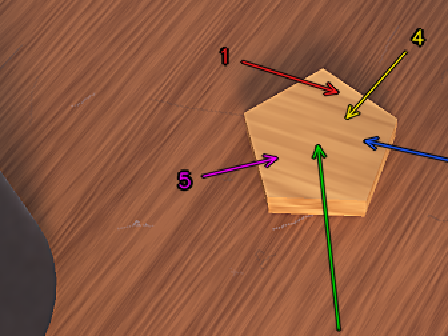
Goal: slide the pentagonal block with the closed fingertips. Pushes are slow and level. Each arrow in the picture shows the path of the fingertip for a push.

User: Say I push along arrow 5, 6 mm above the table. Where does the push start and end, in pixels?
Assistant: From (203, 176) to (275, 158)

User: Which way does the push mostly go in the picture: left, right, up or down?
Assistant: right

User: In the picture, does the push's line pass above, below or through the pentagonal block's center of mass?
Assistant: Through it

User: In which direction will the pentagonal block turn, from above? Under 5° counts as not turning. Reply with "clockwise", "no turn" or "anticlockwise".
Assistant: no turn
